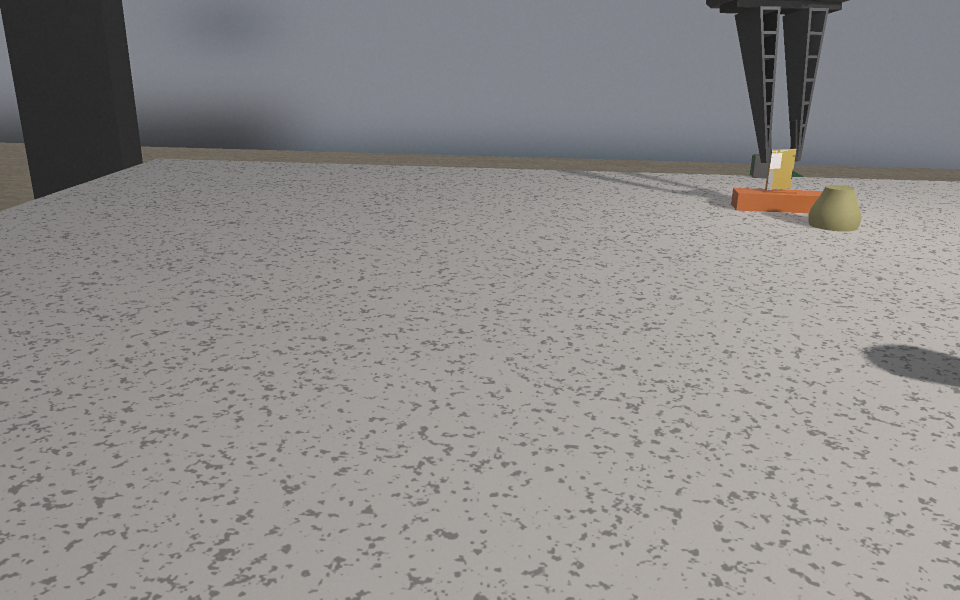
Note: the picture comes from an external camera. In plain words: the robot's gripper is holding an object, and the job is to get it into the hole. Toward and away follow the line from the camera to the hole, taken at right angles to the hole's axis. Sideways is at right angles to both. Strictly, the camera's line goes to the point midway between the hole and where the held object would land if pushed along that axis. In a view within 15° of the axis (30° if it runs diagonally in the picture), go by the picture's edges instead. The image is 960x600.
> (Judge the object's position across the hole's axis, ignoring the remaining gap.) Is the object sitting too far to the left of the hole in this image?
Yes
